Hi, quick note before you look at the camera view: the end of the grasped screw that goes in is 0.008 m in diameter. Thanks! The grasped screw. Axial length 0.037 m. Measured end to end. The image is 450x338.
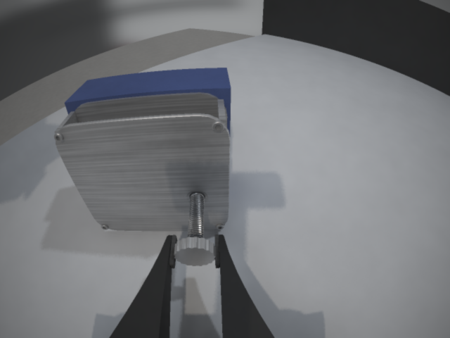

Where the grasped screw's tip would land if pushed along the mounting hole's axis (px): [197, 197]
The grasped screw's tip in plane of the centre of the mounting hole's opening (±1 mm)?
Yes
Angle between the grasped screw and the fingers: 0.0°
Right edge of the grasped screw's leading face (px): [204, 197]
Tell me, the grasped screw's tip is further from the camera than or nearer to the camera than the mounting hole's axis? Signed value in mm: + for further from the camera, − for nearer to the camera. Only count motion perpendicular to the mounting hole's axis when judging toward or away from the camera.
-0.7
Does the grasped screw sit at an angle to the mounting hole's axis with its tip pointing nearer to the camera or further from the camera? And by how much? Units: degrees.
Nearer, 0.1°
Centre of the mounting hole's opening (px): [197, 197]
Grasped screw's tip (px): [197, 197]
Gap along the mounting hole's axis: 0.2 mm
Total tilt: 0.9°
